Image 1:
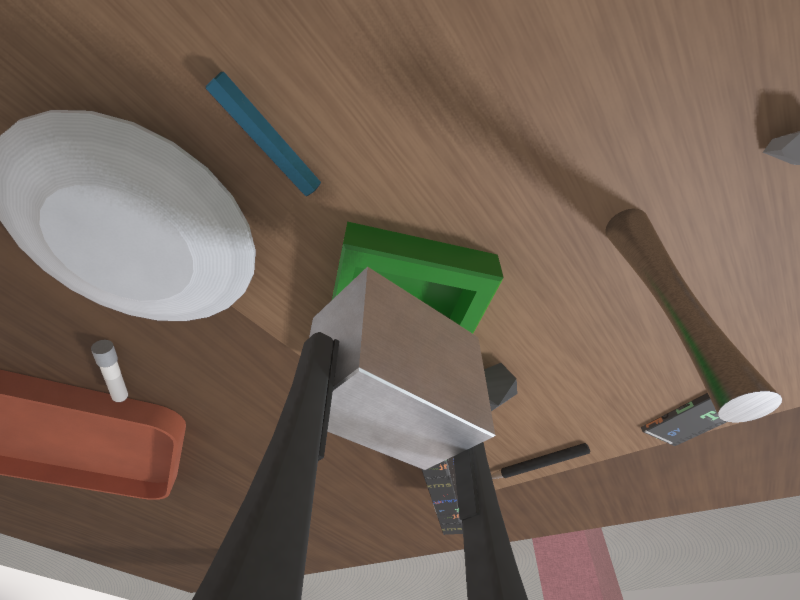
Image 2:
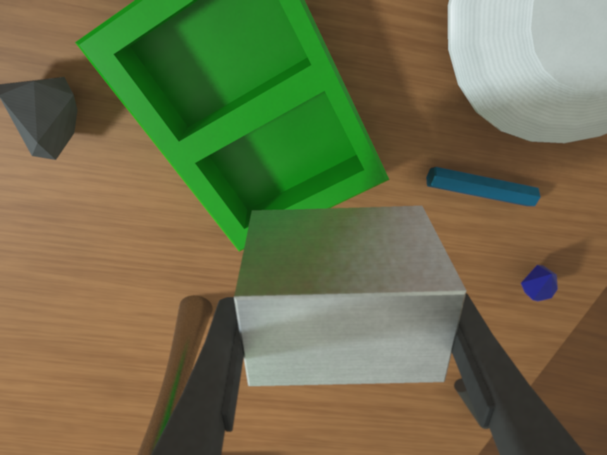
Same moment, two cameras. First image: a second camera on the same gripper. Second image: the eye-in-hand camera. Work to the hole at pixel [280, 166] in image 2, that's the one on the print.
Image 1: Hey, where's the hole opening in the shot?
(407, 306)

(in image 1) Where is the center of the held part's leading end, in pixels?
(397, 326)

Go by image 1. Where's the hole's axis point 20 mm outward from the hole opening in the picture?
(407, 339)

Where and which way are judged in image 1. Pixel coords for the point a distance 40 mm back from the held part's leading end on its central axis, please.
(397, 428)

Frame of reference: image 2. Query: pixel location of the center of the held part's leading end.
(336, 248)

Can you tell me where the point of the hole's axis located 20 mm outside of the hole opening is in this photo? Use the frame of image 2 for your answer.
(279, 191)

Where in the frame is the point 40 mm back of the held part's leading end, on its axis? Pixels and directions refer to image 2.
(348, 344)

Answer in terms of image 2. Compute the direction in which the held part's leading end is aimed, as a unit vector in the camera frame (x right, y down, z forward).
[0.00, -0.53, 0.85]

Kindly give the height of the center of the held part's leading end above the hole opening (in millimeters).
34 mm

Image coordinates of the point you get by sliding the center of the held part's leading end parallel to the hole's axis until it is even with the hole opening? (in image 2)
(327, 198)

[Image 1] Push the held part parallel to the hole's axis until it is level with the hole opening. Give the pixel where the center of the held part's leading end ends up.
(399, 267)

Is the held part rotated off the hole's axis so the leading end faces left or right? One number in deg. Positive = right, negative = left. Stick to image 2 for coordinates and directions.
1

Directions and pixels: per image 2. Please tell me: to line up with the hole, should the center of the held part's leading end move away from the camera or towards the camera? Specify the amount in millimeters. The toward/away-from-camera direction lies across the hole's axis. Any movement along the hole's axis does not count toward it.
towards, 15 mm

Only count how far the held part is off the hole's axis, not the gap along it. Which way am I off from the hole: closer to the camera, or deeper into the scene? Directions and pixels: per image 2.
Deeper into the scene.

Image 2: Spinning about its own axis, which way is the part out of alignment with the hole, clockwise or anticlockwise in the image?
It's out clockwise.

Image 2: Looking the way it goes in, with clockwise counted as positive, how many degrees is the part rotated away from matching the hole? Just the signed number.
+27

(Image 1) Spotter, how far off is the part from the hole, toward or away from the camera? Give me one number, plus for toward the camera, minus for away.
+23 mm

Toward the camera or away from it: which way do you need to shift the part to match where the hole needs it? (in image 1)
Away

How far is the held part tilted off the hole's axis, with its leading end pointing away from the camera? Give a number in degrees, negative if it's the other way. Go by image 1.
-1
